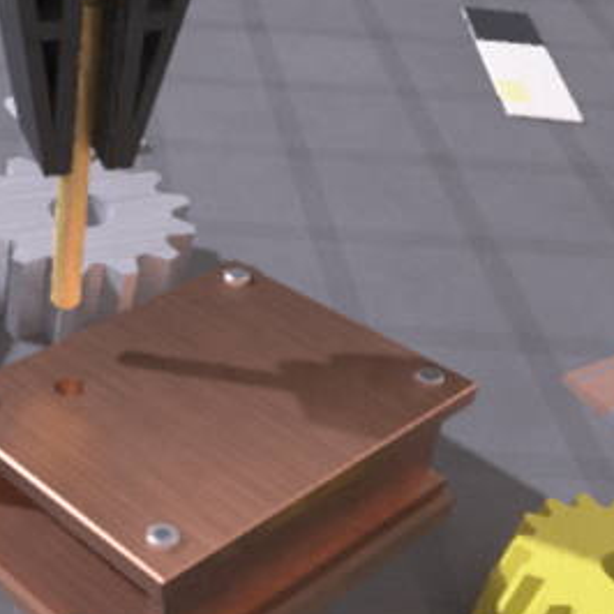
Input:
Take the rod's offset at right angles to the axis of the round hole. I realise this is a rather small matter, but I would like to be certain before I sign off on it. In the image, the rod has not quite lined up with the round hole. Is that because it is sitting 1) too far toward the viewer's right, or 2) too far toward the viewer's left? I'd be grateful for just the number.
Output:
2
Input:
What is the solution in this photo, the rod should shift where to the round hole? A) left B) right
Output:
B
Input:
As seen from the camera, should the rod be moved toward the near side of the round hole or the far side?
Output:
near
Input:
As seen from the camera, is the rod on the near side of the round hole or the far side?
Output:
far
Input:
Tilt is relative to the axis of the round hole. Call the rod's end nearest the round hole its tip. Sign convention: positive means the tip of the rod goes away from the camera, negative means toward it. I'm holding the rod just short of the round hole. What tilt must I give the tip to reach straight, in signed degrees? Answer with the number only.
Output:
-3
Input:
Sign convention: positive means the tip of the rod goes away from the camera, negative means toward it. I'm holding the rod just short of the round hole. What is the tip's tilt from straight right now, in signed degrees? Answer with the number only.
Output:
3
